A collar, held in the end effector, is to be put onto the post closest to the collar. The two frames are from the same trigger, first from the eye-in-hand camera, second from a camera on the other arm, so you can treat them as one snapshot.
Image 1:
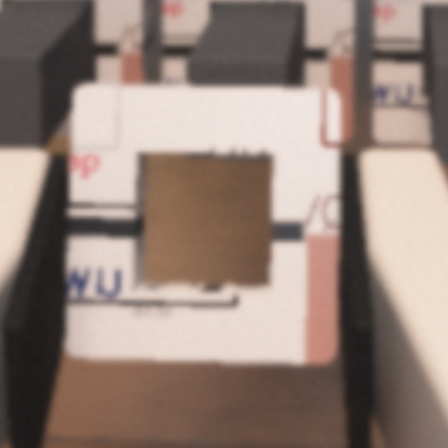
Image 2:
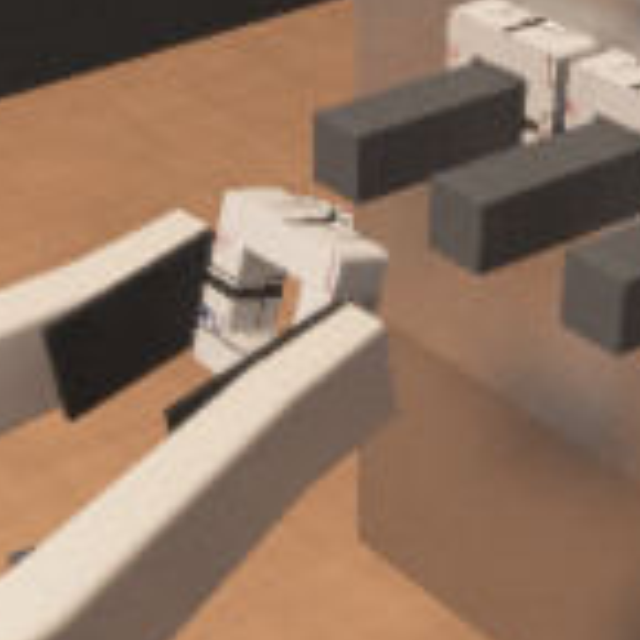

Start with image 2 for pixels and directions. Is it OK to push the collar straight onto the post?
Not yet. Swing the collar's rear end 12° toward the bottom of the picture and 10° to the far side, pivoting on its leading end. Shift the collar 3.6 mm toward the top of the picture and 2.7 mm to the near side. Then guide it straight on.
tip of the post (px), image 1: (235, 111)
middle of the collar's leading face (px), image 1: (210, 217)
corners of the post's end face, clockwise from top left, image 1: (186, 61), (285, 63), (285, 160), (186, 158)
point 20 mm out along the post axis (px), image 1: (219, 158)
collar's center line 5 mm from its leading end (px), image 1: (206, 220)
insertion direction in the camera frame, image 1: [0.06, -0.14, 0.99]
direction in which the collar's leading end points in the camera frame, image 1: [0.04, 0.13, 0.99]
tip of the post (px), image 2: (454, 226)
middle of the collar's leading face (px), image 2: (312, 304)
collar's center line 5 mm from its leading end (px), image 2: (286, 306)
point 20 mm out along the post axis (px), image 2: (350, 264)
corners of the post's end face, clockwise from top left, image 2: (430, 176), (482, 205), (478, 276), (427, 247)
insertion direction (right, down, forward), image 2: [0.82, -0.32, 0.47]
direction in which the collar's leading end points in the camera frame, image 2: [0.78, -0.09, 0.61]
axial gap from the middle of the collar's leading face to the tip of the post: 26.8 mm
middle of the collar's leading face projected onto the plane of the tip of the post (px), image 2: (452, 252)
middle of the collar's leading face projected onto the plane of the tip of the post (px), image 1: (233, 147)
